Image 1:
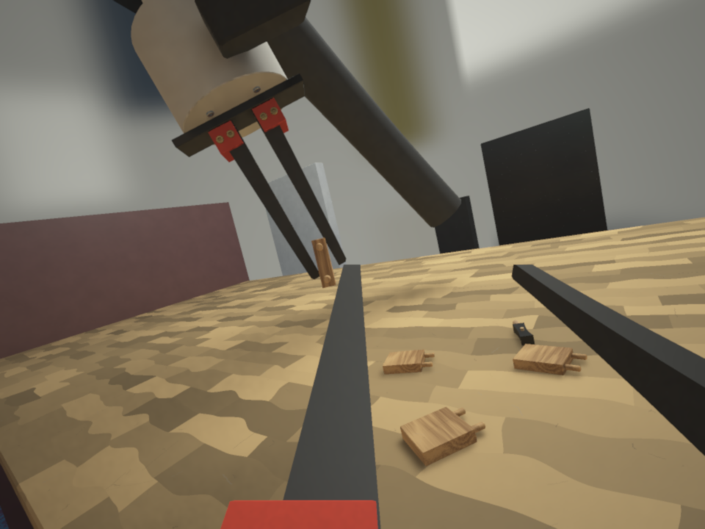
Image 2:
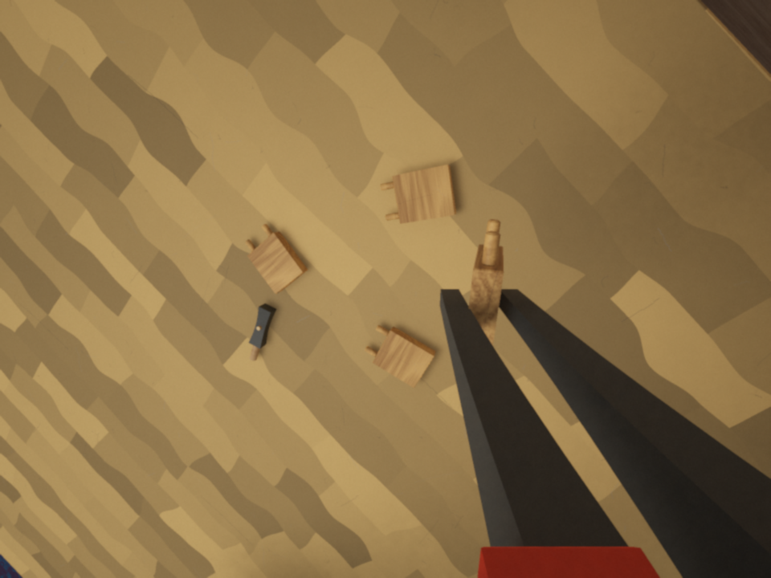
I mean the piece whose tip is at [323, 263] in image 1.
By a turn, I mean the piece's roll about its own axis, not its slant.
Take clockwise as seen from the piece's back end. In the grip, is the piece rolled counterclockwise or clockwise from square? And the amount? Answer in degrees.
16° counterclockwise

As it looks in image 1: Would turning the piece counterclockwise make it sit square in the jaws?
Yes

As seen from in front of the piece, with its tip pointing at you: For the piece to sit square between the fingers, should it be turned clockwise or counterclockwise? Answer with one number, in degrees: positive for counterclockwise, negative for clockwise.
16

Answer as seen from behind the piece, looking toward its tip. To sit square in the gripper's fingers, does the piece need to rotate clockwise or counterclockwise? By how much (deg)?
16° clockwise
